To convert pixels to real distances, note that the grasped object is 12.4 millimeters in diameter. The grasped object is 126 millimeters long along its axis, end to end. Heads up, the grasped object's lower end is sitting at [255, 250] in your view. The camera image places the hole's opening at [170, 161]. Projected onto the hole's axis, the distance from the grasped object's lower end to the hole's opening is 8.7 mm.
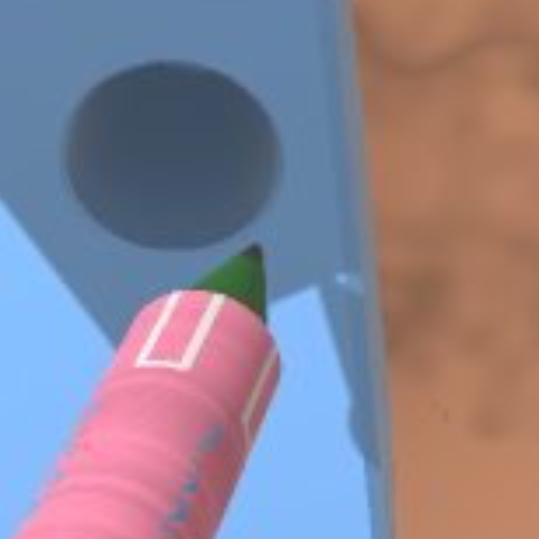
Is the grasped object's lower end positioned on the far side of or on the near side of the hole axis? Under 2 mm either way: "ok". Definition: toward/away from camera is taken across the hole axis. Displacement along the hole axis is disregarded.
far side
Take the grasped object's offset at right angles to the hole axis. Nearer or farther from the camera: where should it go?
nearer
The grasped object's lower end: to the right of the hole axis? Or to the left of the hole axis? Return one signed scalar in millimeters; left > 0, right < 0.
-8.4
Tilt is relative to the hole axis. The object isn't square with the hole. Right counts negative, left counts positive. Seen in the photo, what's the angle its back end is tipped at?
10°
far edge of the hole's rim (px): [160, 252]
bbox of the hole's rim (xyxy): [64, 65, 278, 253]
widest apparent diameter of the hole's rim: 213 px
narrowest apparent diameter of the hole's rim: 187 px
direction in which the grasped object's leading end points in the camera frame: [0.41, -0.42, 0.81]
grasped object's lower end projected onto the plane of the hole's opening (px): [259, 205]
